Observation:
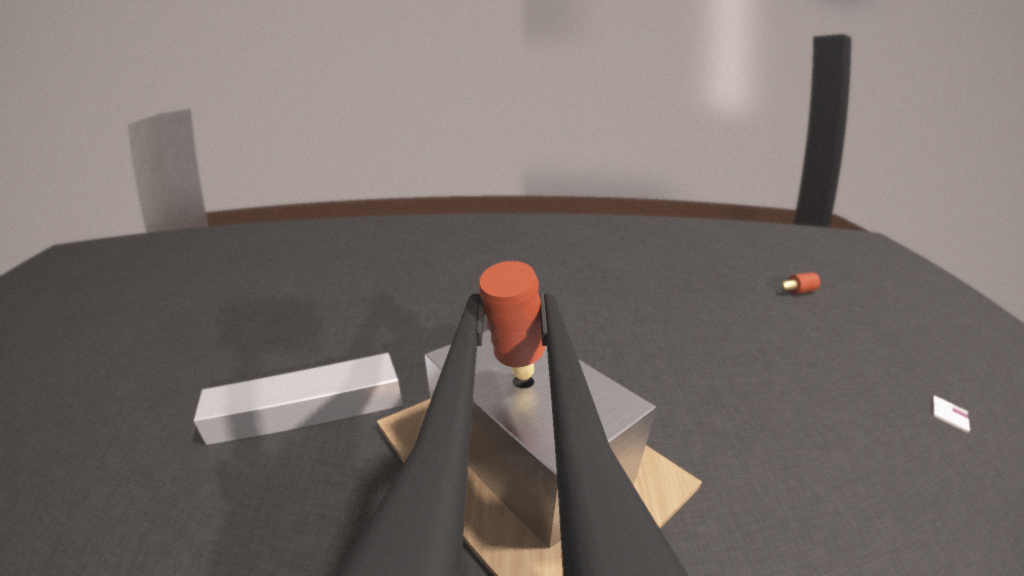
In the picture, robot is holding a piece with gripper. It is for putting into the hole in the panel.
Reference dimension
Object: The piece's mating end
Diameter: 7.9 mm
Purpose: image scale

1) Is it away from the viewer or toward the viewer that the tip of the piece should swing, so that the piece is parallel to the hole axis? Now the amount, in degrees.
Toward, 15 degrees

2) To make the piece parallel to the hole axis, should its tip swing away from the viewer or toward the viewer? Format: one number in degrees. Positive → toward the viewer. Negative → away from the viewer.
15

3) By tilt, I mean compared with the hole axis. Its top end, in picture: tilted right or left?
left

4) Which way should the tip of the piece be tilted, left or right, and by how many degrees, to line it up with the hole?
Left, 7 degrees

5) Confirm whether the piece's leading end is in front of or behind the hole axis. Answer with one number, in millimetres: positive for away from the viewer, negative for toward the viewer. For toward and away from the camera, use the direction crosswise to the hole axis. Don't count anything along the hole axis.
1.8

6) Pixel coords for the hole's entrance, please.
x=523, y=381

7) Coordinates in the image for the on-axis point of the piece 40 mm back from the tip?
x=510, y=296

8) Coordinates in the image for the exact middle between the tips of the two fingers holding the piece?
x=512, y=299

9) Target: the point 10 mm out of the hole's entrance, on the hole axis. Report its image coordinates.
x=523, y=359

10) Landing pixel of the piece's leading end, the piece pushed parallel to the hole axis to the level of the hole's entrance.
x=524, y=378
